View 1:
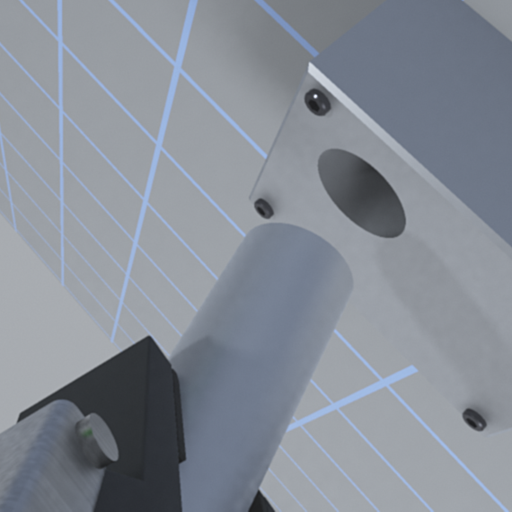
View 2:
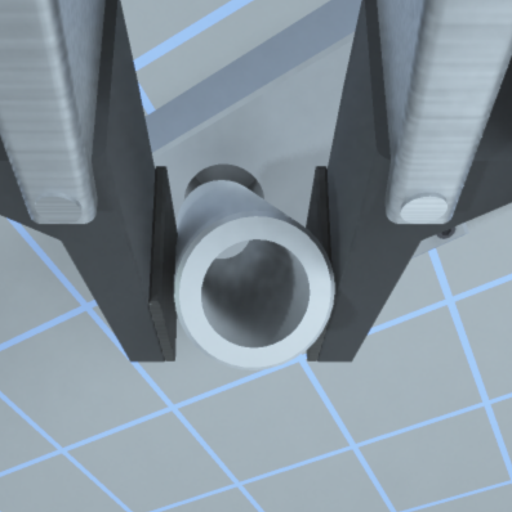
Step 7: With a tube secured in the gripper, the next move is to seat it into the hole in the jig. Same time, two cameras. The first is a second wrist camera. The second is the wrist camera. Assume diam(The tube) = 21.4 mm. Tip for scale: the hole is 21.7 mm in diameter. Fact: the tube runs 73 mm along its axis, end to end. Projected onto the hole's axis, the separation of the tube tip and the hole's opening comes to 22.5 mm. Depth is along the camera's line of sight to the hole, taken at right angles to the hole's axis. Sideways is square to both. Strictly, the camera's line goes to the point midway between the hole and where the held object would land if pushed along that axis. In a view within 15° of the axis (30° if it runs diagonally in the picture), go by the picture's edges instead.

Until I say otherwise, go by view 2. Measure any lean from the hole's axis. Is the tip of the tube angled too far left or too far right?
Too far left
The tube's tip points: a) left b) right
a
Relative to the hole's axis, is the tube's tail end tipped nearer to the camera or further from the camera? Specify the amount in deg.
23° nearer
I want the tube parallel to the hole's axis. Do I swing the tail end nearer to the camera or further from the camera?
Further
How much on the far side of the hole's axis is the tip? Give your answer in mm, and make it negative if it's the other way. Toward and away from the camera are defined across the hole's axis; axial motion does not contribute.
-5.3
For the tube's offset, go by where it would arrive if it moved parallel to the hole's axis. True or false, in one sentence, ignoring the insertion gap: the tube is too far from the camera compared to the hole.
False, it is not too far from the camera.
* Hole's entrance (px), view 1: (360, 194)
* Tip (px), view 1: (295, 268)
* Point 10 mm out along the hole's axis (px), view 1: (325, 225)
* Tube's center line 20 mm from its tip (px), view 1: (250, 350)
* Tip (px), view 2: (221, 227)
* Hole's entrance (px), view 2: (224, 203)
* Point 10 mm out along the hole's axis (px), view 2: (223, 222)
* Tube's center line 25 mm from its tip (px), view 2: (229, 243)
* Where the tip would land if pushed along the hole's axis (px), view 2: (223, 184)
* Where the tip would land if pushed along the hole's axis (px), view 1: (377, 193)
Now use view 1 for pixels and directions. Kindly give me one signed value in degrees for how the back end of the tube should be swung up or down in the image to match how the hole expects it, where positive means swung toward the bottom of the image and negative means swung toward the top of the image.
-14°
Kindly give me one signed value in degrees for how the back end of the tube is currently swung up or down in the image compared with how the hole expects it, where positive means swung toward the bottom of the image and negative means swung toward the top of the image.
+14°
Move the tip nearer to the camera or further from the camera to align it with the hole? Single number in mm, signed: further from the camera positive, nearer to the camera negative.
4.9
